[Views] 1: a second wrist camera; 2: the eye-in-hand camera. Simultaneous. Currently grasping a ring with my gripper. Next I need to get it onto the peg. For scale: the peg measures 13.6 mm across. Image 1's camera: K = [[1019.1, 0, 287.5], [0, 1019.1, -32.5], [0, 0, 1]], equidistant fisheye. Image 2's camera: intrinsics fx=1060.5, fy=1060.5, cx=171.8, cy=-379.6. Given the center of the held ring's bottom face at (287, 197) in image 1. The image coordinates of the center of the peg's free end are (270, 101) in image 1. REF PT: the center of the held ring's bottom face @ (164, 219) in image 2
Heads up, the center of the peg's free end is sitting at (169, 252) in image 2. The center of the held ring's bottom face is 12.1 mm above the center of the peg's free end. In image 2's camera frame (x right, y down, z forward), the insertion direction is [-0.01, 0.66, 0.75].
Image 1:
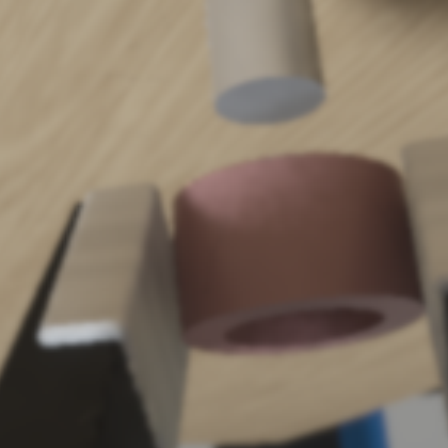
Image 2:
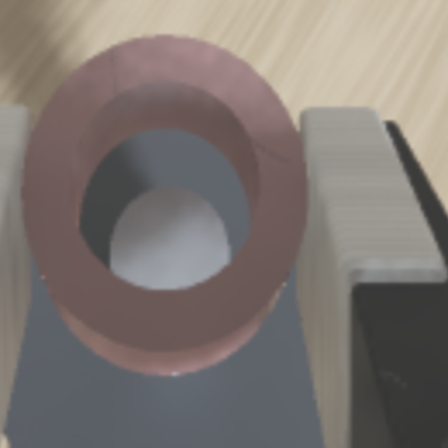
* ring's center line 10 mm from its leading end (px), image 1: (298, 279)

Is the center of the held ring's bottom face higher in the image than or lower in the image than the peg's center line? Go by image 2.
higher

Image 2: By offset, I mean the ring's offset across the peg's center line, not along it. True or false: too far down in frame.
False
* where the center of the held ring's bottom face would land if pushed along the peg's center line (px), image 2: (164, 244)

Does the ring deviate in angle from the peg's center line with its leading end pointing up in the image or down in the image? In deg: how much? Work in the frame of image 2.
0 degrees
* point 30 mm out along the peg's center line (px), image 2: (171, 182)
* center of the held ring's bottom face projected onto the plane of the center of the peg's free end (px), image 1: (276, 103)
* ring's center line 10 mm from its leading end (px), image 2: (164, 194)
